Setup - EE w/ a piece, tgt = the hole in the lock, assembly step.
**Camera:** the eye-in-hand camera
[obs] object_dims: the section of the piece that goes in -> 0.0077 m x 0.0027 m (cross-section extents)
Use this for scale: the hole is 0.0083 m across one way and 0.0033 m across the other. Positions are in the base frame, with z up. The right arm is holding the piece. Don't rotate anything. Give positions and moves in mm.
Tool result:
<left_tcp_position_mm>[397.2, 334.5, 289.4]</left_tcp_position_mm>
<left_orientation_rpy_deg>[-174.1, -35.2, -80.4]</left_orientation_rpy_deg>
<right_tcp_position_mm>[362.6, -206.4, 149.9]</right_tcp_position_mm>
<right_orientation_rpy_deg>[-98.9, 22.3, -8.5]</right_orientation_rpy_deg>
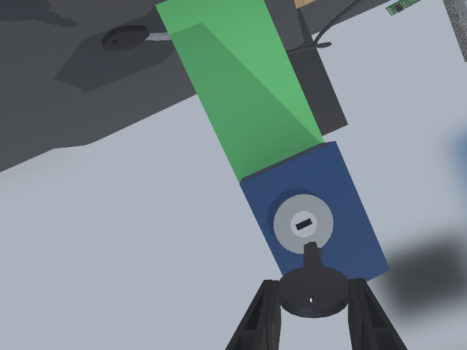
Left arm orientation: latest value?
[-174.1, -35.2, -80.4]
